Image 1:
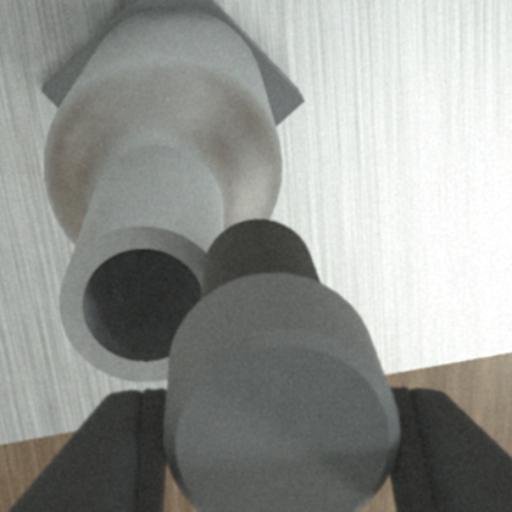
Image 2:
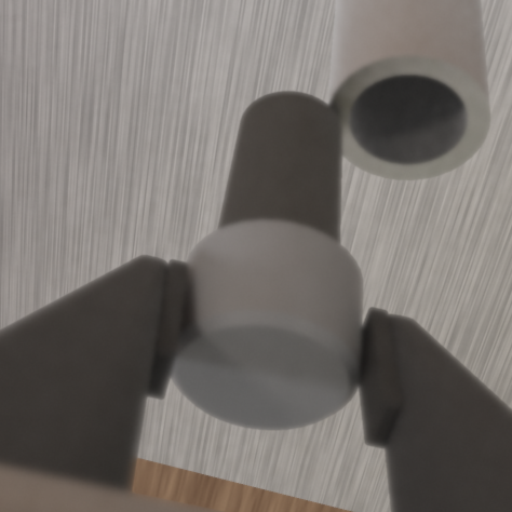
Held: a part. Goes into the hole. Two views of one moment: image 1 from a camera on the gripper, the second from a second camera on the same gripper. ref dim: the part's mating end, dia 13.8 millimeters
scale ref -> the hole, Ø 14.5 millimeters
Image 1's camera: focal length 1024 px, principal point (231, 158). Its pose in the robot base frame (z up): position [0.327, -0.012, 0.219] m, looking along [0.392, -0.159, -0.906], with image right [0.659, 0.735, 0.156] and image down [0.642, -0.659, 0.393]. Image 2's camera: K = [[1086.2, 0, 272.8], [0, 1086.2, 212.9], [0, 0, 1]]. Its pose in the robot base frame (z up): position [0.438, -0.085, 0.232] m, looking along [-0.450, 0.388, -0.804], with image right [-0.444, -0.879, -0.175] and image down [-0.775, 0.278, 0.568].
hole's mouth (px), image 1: (143, 306)
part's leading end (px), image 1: (258, 270)
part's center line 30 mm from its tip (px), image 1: (276, 396)
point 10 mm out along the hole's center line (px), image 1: (138, 342)
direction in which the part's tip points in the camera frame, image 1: [-0.03, -0.26, 0.96]
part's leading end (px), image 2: (291, 131)
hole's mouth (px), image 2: (407, 121)
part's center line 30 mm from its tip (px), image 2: (269, 319)
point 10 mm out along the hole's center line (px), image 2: (408, 176)
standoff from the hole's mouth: 2 mm
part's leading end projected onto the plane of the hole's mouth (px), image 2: (292, 123)
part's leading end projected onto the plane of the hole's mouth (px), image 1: (257, 265)
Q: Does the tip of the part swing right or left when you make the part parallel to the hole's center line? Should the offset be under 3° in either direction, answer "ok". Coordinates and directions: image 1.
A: ok
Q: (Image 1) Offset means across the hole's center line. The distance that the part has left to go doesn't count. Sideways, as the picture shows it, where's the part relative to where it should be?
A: Too far right
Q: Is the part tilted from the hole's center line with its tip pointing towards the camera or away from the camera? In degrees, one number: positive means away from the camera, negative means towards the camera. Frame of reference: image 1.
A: 0
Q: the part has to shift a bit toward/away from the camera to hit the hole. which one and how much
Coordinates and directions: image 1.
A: away, 5 mm
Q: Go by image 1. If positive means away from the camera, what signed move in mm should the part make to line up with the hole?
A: +5 mm
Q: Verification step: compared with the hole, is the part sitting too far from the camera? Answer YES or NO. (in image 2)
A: YES
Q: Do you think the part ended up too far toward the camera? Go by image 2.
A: No
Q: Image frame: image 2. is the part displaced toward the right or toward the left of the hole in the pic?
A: toward the left
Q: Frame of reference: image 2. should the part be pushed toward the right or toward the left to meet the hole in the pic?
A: toward the right
